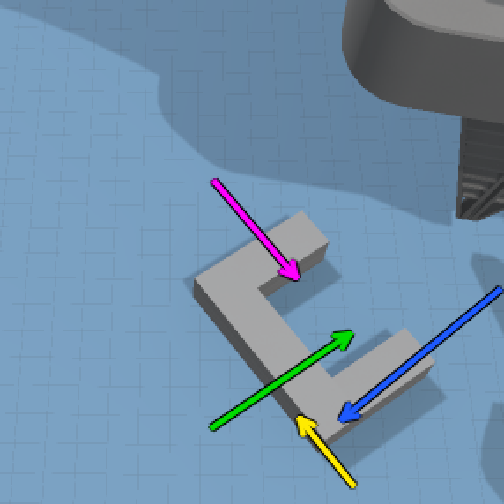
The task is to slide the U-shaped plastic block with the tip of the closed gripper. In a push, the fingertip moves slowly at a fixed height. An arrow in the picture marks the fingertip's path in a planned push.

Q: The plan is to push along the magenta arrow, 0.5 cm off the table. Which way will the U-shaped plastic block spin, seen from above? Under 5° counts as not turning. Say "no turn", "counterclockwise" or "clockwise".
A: clockwise
